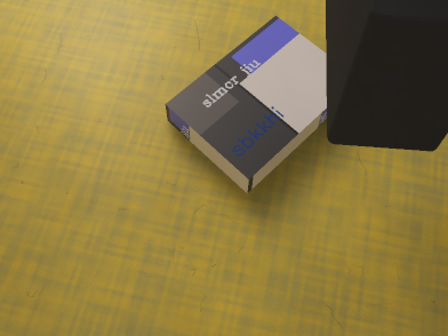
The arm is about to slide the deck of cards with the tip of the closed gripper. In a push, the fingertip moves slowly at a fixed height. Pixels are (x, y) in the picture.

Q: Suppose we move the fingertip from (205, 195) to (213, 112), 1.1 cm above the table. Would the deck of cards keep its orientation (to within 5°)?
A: No.
